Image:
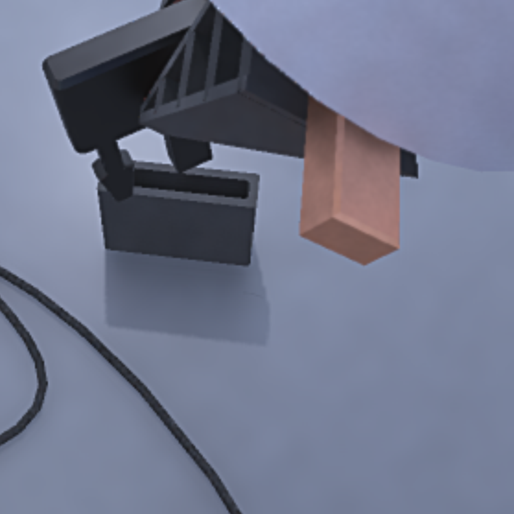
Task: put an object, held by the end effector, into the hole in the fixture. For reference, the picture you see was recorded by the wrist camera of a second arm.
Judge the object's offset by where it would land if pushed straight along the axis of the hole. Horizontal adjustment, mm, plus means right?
-3 mm

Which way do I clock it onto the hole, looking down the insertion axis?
Clockwise

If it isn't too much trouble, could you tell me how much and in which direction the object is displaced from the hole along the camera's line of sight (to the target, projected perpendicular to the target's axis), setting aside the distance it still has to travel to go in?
34 mm toward the camera

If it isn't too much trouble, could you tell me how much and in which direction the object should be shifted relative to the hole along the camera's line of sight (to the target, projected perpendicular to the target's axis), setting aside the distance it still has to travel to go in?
34 mm away from the camera

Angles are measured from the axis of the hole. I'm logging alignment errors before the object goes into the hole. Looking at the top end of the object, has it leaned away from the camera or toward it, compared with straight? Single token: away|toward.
away

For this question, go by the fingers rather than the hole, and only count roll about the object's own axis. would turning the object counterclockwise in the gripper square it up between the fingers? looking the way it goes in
no

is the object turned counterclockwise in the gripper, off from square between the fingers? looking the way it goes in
yes

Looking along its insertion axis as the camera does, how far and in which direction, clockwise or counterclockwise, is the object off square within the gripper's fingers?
It's 31° counterclockwise off square in the fingers.

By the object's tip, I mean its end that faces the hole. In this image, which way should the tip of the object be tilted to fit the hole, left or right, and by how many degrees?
Left, 8 degrees

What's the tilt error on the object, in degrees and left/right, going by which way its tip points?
8° right
